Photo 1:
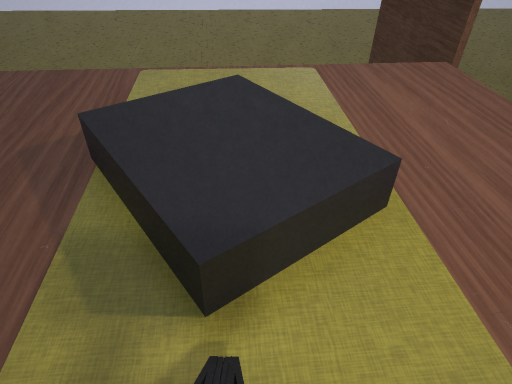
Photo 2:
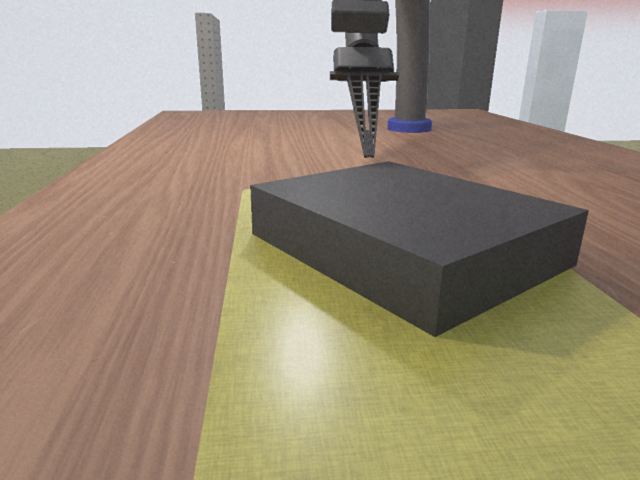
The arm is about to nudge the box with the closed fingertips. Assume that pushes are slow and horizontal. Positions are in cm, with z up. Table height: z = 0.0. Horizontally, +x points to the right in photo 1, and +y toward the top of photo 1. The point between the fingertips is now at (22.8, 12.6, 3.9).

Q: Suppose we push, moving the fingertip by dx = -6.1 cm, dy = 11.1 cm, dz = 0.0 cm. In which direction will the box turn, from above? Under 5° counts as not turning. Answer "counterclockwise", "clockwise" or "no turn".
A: no turn

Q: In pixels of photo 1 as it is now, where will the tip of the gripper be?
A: (140, 186)

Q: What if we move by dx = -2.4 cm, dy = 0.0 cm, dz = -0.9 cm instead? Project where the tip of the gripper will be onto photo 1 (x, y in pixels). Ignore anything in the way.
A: (165, 372)

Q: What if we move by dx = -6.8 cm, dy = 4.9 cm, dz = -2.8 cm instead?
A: (107, 296)
